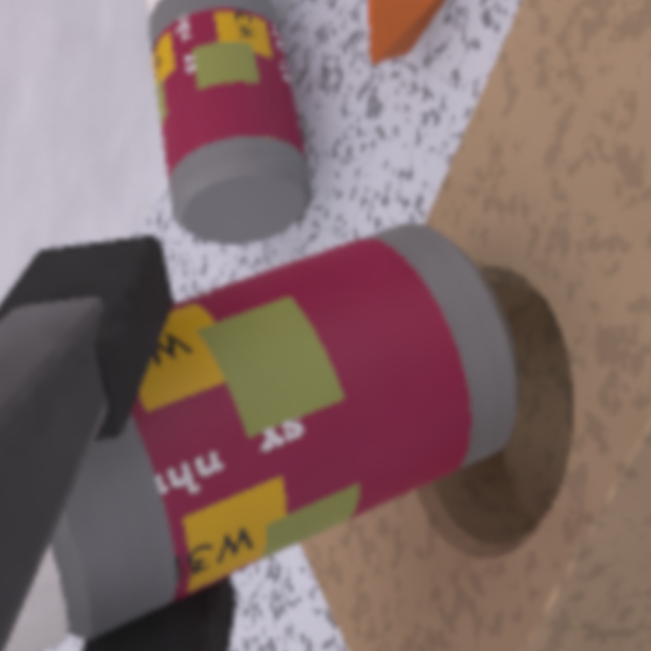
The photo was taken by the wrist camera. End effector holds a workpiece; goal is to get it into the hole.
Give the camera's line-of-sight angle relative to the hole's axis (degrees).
54°

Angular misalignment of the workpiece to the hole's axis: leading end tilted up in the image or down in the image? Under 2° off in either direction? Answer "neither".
up

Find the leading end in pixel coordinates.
(455, 333)

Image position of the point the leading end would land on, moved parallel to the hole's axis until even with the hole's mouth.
(490, 337)

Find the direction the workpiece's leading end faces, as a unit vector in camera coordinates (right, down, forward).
[0.85, -0.28, 0.45]

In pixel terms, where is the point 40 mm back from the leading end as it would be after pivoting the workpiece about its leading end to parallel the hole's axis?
(153, 306)

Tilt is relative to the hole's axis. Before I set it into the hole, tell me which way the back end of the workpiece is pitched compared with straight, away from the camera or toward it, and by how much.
Away from the camera by 5°

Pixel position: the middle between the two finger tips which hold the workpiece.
(141, 438)

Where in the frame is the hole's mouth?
(481, 409)

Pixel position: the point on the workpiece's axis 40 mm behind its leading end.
(159, 452)
